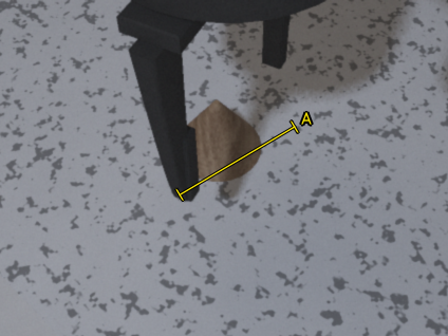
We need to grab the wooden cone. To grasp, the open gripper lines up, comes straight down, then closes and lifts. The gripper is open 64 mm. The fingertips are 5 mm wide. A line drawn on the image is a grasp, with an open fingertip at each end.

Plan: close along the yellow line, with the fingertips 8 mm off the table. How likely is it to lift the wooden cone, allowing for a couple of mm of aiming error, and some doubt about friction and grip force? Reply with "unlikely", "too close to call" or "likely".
unlikely
